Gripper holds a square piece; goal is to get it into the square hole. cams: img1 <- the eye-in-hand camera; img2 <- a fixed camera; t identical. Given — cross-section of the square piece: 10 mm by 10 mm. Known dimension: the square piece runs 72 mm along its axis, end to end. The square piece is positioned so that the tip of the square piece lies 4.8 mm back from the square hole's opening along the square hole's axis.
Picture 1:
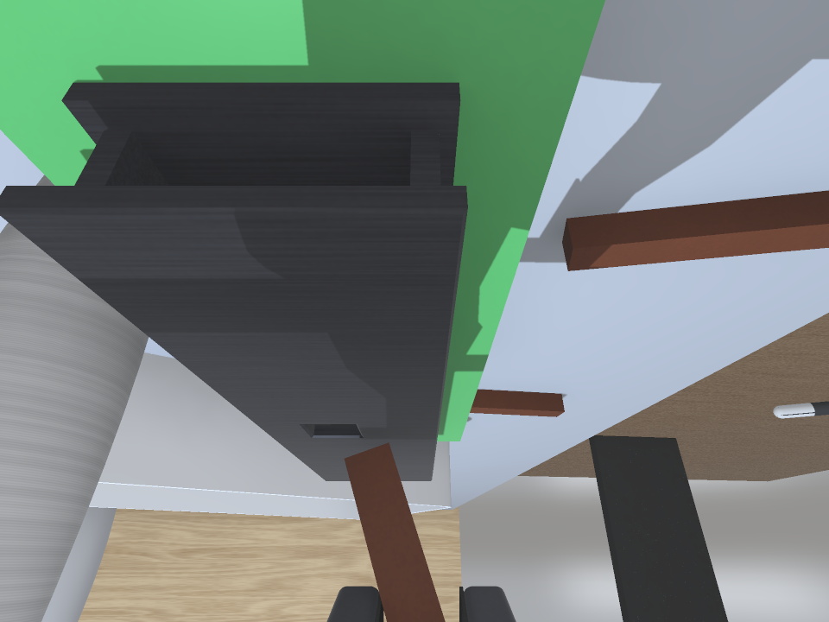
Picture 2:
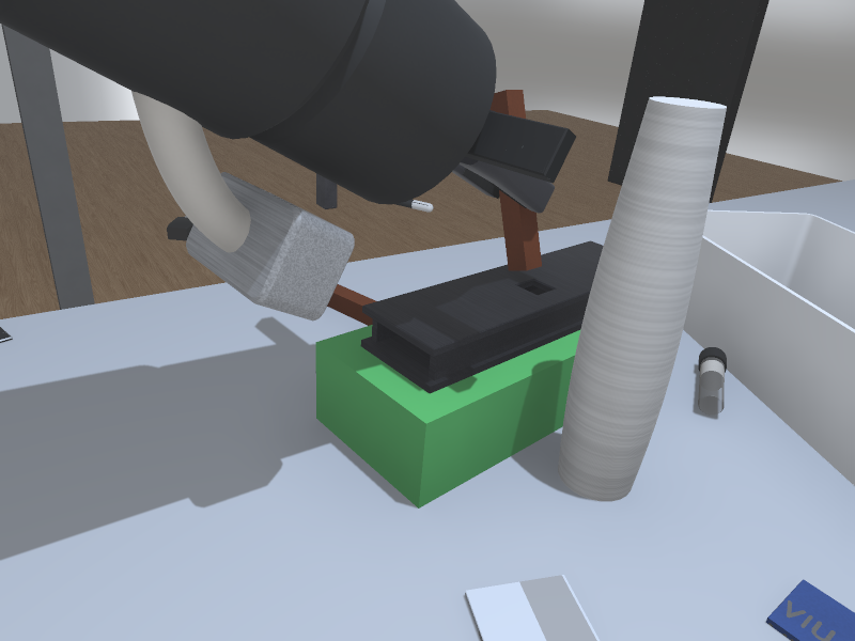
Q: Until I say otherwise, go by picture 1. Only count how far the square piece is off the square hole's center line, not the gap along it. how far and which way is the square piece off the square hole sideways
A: 8.4 mm right
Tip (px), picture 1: (369, 455)
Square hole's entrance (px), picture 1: (333, 431)
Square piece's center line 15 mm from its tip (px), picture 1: (389, 524)
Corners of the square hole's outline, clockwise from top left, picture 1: (302, 424), (355, 424), (361, 437), (313, 437)
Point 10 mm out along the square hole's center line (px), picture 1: (328, 478)
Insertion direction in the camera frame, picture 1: [0.00, -0.87, 0.49]
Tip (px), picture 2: (525, 268)
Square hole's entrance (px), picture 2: (535, 286)
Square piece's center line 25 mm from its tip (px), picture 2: (518, 209)
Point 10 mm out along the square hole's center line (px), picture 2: (539, 264)
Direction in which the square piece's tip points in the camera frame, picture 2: [0.14, 0.97, 0.20]
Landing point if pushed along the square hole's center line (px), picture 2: (523, 278)
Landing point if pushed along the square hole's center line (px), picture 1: (370, 433)
